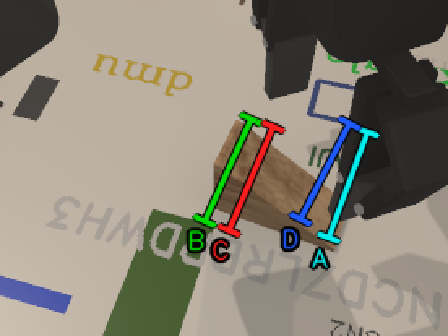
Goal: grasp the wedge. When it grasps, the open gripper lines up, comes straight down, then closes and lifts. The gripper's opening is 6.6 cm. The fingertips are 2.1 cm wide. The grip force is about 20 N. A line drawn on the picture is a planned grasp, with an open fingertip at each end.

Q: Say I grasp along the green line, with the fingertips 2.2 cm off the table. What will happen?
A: It's held firmly, and lifts cleanly.
